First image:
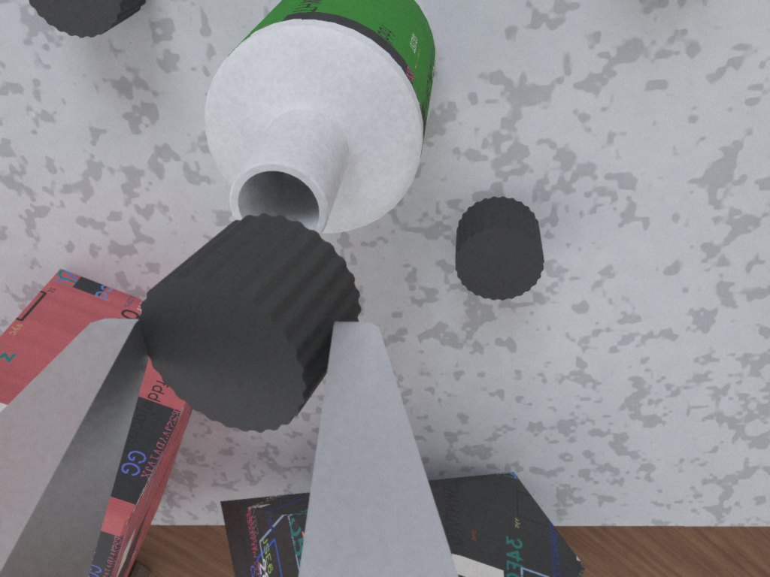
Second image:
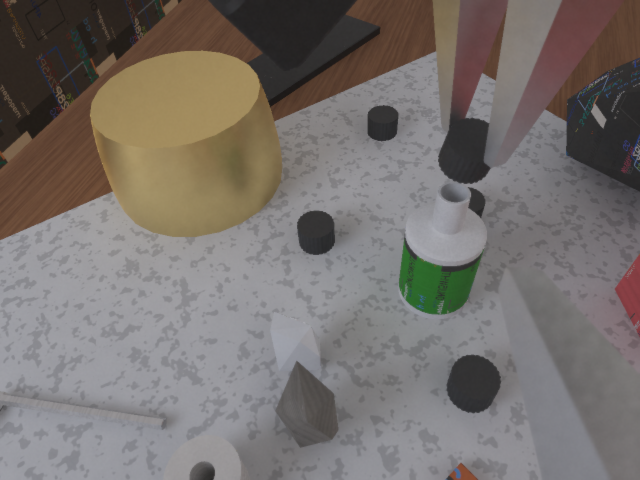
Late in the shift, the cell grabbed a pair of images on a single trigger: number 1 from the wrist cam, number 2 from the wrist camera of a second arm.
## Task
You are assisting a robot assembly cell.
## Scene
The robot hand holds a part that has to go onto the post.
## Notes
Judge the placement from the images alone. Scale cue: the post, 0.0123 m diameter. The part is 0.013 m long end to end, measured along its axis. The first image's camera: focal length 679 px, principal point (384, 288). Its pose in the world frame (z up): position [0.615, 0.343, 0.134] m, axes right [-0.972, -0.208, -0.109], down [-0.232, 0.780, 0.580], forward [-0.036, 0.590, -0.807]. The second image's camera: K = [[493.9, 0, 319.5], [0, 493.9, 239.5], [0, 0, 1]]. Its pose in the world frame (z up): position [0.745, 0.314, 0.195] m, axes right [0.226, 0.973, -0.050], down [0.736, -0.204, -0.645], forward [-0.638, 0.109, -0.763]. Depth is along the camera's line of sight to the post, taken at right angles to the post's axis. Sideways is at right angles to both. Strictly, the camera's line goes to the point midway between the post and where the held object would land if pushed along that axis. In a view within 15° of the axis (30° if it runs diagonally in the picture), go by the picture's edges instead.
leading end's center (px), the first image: (284, 288)
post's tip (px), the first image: (278, 208)
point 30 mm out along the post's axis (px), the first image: (196, 377)
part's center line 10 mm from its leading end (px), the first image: (237, 340)
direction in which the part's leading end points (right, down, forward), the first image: [0.36, -0.52, 0.78]
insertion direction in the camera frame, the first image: [0.11, -0.58, 0.81]
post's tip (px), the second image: (454, 192)
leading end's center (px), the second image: (463, 162)
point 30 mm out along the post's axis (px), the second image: (468, 126)
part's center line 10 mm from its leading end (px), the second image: (472, 145)
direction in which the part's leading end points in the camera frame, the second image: [-0.03, 0.44, 0.90]
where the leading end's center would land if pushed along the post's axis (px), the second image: (458, 184)
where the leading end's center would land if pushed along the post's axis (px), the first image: (304, 238)
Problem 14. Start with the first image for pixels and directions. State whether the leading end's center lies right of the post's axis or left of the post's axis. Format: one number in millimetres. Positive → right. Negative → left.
+4.3
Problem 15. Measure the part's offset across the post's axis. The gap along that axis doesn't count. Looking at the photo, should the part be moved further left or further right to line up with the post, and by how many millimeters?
Further left, 4.3 mm
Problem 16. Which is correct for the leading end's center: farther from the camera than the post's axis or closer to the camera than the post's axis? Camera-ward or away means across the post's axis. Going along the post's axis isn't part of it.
farther
